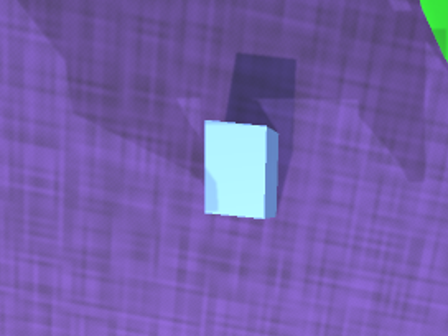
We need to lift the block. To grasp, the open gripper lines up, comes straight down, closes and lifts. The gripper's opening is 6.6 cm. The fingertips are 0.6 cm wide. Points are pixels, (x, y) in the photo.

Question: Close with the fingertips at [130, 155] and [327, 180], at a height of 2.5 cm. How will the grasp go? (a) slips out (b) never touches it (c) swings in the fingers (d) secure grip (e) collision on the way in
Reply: b
